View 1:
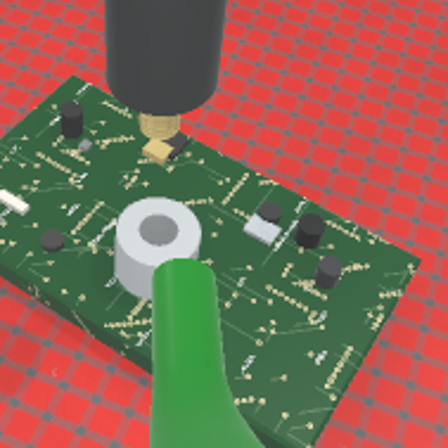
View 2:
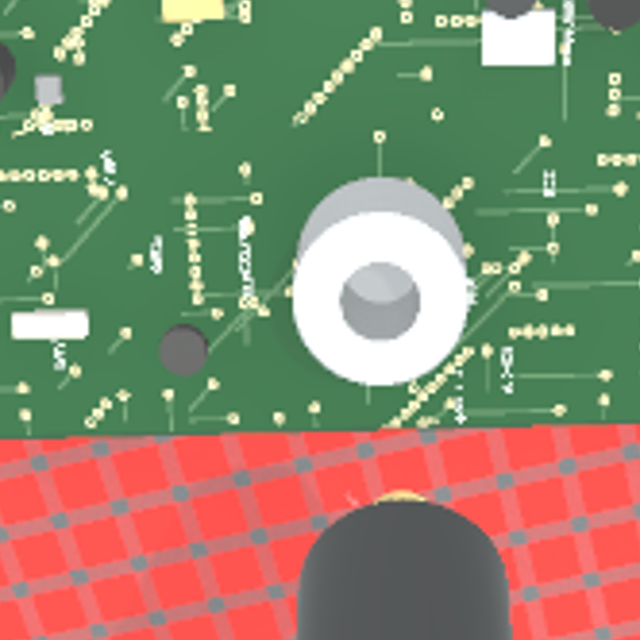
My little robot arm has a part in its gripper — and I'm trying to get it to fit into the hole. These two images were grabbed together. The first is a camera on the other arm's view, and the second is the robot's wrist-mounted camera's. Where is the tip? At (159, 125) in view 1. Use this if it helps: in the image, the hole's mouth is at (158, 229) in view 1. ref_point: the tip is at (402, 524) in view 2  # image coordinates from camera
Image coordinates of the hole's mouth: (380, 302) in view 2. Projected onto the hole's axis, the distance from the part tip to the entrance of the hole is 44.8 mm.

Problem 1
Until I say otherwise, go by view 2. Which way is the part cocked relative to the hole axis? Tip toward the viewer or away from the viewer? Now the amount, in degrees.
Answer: toward, 4 degrees

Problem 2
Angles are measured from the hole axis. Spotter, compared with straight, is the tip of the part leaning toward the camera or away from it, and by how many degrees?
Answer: Toward the camera, 4°

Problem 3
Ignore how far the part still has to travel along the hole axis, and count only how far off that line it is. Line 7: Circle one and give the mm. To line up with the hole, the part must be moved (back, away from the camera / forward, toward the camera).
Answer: Forward, toward the camera, 8 mm

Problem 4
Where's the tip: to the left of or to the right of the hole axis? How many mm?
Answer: right, 3 mm

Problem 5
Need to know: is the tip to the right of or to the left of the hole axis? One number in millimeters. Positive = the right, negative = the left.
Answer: 3
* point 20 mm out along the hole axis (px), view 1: (164, 176)
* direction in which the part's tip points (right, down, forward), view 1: [-0.01, 0.58, 0.81]
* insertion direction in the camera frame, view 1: [-0.05, 0.63, 0.78]
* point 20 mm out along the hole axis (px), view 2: (379, 360)
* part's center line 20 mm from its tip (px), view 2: (403, 625)
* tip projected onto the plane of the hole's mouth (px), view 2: (401, 370)
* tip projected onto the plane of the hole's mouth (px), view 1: (146, 257)
